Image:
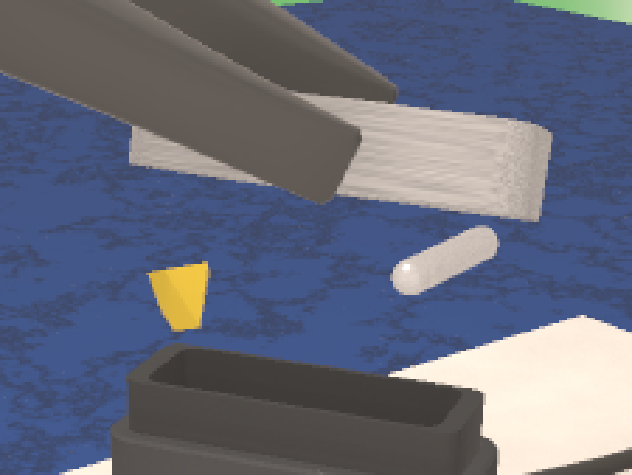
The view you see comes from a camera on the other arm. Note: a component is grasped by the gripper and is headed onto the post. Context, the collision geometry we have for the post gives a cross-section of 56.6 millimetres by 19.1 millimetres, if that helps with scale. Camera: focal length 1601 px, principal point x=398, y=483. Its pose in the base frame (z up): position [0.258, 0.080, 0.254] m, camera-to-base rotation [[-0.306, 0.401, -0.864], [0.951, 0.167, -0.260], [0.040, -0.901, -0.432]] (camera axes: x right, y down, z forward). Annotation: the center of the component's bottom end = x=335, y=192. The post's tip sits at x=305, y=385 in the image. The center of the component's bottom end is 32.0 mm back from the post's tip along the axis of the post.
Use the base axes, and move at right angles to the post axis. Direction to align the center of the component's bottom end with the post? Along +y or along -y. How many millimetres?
3.9 mm -y
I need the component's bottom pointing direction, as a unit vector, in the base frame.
[0.30, -0.01, -0.95]
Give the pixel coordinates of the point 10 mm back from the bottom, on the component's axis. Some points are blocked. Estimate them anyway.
x=343, y=127
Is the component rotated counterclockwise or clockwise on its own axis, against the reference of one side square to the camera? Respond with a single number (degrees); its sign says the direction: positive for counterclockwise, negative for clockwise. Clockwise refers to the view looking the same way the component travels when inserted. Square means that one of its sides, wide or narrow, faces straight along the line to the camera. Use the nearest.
-16
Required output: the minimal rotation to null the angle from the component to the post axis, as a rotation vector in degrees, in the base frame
[1, 17, 0]
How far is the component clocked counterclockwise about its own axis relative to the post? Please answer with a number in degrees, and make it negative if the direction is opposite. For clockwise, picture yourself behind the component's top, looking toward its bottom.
3
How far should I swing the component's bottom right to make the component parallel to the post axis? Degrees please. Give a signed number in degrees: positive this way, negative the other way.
6
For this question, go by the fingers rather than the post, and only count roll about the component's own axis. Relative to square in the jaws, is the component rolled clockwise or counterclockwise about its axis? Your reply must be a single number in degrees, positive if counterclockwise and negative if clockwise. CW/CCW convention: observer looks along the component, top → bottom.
-5
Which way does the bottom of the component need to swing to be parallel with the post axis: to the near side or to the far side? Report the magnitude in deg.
16 deg to the far side
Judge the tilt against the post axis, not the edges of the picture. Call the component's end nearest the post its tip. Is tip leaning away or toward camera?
toward
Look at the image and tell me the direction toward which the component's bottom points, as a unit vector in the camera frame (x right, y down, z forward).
[-0.14, 0.98, 0.15]
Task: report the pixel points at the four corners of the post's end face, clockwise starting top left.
x=120, y=379, x=171, y=341, x=488, y=391, x=456, y=435
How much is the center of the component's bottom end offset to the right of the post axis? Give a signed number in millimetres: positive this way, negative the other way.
4.2
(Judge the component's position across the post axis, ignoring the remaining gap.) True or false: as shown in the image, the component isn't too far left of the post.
True
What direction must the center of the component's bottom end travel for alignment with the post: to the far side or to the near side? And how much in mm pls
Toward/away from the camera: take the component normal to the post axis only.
0.2 mm to the near side
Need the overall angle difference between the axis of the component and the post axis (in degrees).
18
